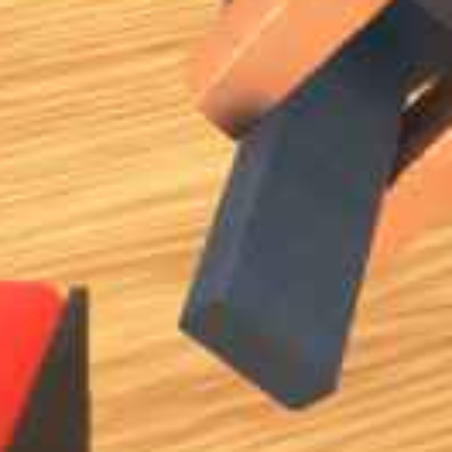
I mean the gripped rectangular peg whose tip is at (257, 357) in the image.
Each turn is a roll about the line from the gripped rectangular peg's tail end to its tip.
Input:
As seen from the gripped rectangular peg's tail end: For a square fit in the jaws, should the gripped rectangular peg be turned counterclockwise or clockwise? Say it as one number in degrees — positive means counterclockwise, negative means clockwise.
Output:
6.5
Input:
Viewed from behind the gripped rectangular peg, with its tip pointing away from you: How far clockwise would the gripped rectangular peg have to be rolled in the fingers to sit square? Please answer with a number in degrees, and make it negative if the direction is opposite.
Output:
-6.5
